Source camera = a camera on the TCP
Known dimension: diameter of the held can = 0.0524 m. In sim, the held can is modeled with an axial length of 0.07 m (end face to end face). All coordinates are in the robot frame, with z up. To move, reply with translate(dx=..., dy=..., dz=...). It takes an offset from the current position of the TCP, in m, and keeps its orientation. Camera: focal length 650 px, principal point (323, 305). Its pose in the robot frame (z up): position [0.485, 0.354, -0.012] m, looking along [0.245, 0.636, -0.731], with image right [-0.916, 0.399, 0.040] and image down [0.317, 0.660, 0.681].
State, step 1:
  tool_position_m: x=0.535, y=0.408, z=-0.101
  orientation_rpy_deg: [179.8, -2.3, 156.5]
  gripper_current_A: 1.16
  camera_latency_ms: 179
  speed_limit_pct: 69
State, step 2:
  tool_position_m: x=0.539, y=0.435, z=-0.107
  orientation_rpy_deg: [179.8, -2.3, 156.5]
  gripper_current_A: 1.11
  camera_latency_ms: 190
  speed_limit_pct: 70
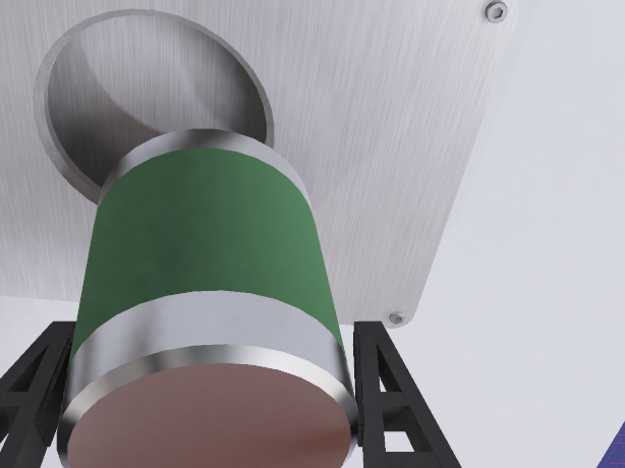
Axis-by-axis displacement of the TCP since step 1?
x=0.004, y=0.027, z=-0.006
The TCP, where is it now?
x=0.539, y=0.435, z=-0.107
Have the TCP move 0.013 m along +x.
translate(dx=0.013, dy=0.000, dz=0.000)
